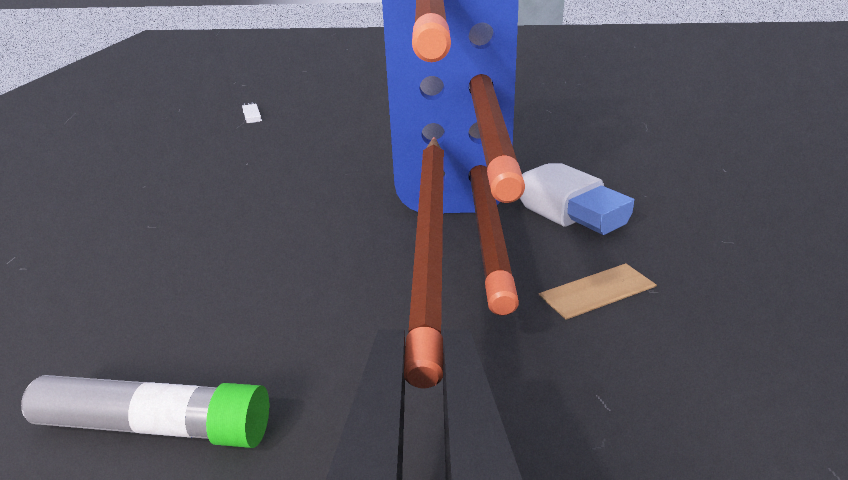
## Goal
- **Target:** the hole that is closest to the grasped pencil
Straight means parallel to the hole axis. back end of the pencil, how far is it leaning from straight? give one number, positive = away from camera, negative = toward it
+2.5°
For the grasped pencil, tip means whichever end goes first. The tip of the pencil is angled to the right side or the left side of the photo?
It is angled to the right side.
